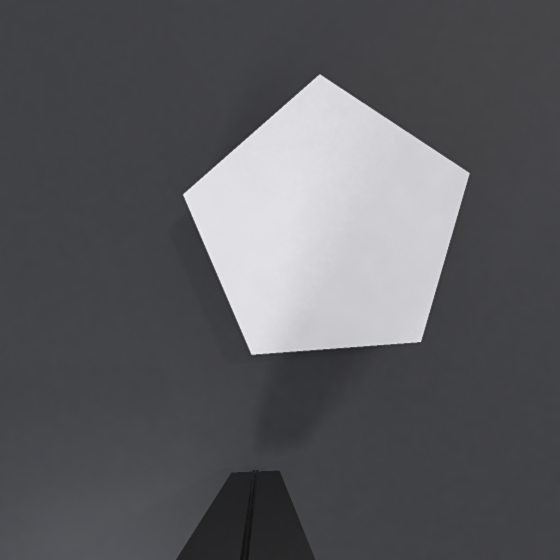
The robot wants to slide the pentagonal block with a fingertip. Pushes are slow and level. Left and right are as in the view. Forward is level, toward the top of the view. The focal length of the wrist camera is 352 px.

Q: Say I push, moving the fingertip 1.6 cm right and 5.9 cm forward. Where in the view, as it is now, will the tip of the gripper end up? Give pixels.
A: [306, 304]

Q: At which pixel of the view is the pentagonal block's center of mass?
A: [324, 232]

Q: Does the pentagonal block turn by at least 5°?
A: No.

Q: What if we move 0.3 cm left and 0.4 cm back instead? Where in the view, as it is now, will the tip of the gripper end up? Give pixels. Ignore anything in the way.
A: [248, 497]
